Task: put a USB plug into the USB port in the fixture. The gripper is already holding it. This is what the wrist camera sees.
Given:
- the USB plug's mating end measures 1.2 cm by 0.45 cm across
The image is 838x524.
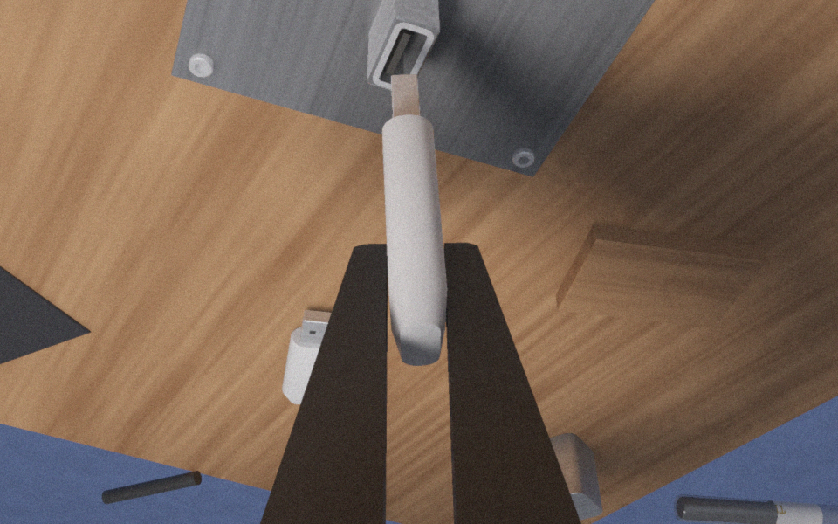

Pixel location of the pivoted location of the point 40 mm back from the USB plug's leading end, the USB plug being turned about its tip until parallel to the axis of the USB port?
(405, 277)
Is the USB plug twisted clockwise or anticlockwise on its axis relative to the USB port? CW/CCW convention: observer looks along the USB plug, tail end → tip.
anticlockwise
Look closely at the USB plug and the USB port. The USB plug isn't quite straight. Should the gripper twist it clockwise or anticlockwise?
clockwise
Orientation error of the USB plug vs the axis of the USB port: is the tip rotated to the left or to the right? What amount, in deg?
left, 2 degrees
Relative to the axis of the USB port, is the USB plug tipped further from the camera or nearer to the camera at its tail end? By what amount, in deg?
further, 5 degrees
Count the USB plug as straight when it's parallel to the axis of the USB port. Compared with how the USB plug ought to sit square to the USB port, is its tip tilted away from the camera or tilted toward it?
Toward it
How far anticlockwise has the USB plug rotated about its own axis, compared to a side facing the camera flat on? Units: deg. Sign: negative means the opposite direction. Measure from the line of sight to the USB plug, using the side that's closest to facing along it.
-2
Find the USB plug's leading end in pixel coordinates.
(404, 99)
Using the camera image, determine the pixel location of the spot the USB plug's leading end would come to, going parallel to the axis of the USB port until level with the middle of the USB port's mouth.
(404, 54)
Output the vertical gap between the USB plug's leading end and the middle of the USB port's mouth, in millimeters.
12.5 mm
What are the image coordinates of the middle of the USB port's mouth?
(402, 58)
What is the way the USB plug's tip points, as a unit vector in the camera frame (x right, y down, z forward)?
[-0.06, -0.82, 0.57]
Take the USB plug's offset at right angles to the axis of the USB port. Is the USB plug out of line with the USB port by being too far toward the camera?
Yes
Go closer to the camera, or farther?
Farther.
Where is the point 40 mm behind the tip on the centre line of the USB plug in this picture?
(416, 290)
